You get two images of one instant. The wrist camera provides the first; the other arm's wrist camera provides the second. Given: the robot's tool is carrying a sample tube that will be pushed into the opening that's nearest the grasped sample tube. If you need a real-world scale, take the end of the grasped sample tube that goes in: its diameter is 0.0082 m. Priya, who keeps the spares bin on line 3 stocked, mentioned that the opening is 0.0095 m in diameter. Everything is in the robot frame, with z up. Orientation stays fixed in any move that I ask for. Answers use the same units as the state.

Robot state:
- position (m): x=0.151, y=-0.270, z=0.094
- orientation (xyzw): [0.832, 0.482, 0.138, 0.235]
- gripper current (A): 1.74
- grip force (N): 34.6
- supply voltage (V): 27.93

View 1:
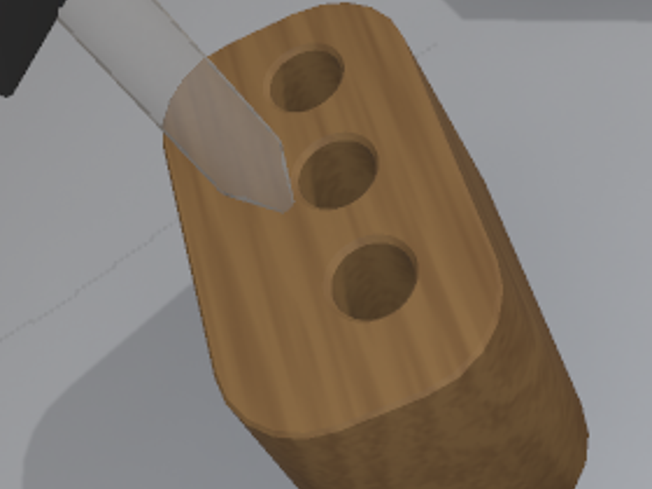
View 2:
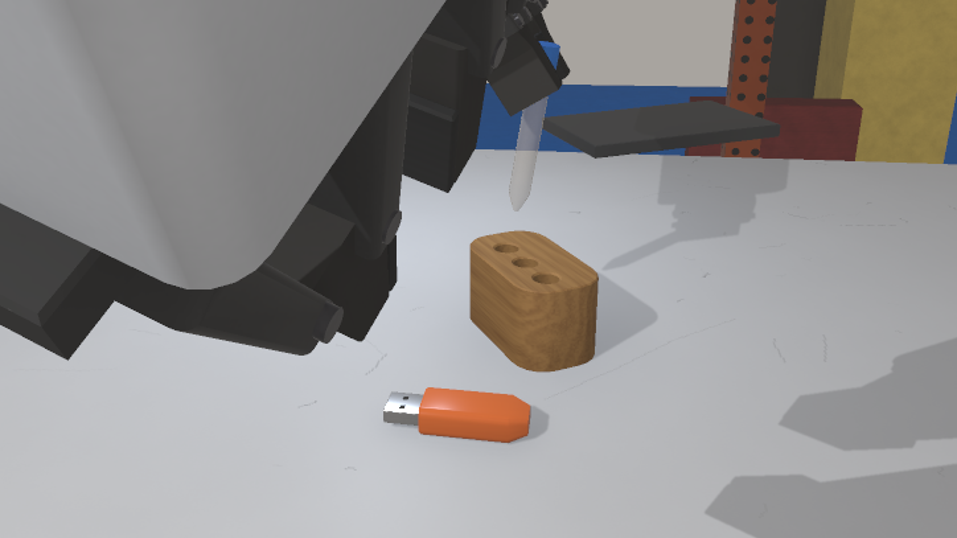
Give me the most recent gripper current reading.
1.74 A
